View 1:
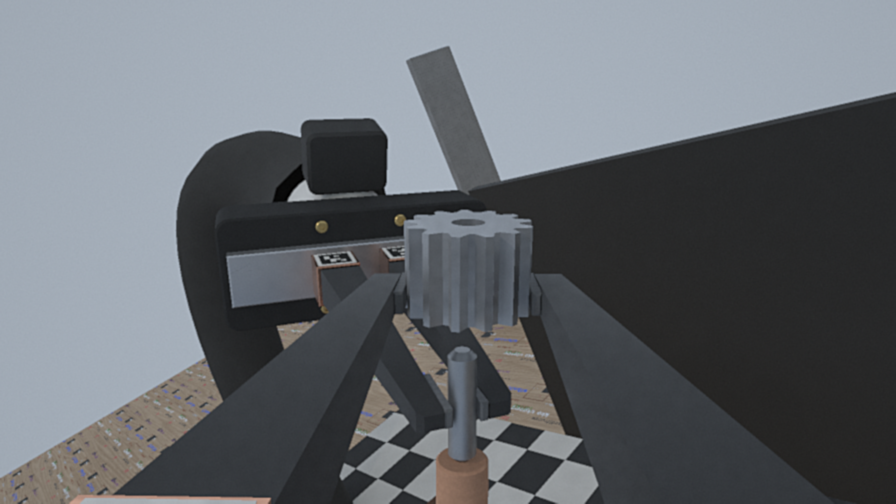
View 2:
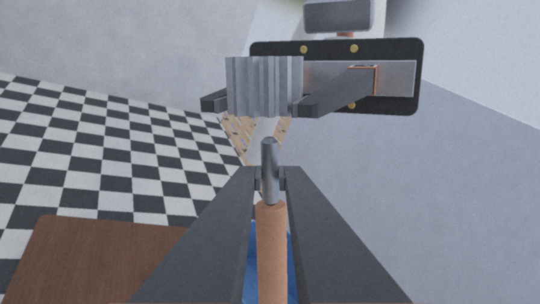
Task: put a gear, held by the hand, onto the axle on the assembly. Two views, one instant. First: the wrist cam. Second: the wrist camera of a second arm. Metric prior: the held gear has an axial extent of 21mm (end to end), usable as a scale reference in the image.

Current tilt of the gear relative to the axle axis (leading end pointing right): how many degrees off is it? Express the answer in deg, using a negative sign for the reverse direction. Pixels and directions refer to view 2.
-1

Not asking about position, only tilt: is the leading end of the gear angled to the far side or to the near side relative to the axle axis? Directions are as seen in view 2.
near side

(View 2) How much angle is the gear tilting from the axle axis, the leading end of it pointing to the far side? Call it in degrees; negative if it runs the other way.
-2
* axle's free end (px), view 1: [462, 349]
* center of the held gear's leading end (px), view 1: [467, 308]
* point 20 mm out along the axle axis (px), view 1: [462, 271]
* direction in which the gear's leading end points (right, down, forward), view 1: [0.00, 0.97, 0.26]
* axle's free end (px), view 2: [269, 137]
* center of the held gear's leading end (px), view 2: [265, 112]
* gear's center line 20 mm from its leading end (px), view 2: [264, 60]
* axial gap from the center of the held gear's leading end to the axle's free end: 10.5 mm
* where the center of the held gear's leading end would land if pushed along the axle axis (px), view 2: [265, 137]
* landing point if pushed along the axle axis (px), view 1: [467, 348]

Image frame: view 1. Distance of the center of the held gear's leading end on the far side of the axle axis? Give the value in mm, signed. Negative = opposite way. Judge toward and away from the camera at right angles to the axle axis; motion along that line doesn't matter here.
0.6
